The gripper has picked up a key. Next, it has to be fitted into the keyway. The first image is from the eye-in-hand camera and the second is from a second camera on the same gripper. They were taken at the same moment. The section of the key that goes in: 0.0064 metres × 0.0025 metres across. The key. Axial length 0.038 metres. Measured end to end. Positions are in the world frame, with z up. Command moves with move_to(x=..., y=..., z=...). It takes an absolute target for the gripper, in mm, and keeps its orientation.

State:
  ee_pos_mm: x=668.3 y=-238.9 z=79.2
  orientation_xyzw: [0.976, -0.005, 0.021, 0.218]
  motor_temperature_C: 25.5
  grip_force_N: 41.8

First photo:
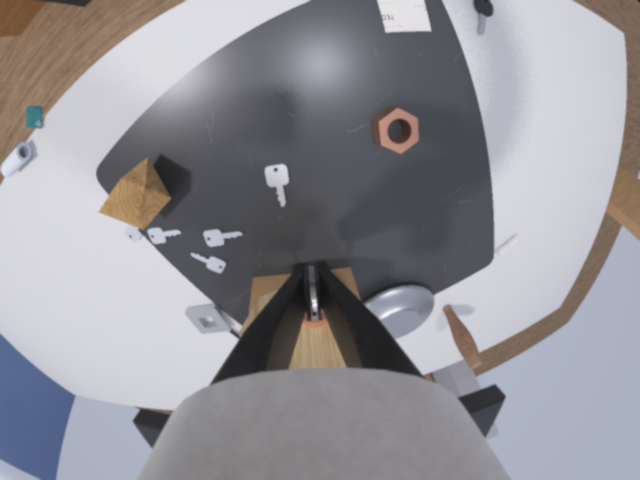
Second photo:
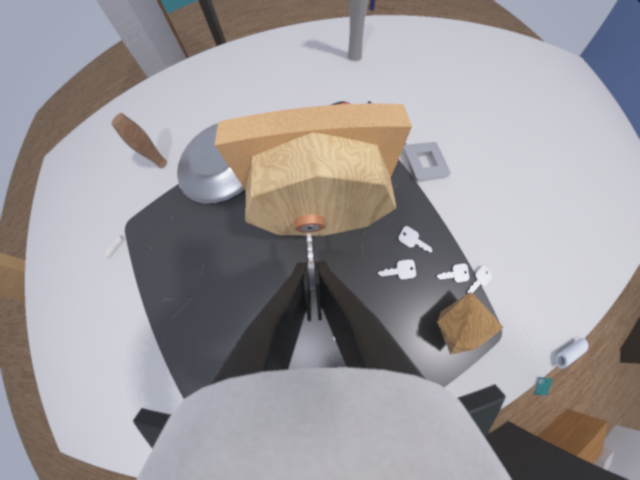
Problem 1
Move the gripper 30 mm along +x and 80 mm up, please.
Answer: move_to(x=698.3, y=-238.9, z=159.2)

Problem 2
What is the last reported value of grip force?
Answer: 41.8 N
